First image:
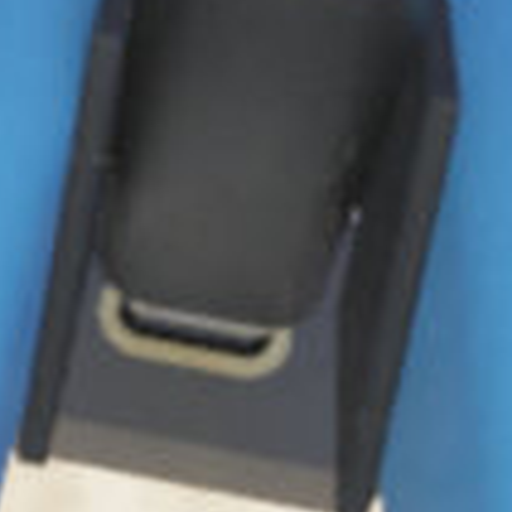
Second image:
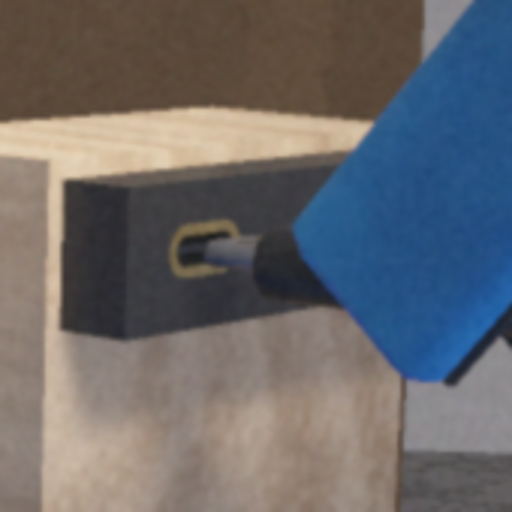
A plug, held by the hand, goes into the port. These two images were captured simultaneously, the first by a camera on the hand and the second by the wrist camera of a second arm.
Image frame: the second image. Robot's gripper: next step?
It's lined up and straight, so slide it straight in.
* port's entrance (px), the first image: x=195, y=322
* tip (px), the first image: x=199, y=305
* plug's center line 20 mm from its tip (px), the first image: x=238, y=158
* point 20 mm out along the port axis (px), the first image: x=232, y=181
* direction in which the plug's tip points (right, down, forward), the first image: [-0.06, 0.55, 0.83]
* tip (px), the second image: x=230, y=250
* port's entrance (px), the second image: x=204, y=248
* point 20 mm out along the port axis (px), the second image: x=377, y=272
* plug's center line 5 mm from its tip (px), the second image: x=272, y=256
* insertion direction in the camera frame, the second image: [-0.77, -0.14, 0.63]
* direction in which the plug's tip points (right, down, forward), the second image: [-0.77, -0.14, 0.63]
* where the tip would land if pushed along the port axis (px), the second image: x=204, y=247
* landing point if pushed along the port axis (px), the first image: x=194, y=324

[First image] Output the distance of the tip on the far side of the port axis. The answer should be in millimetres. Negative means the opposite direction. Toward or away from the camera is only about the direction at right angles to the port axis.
-0.1
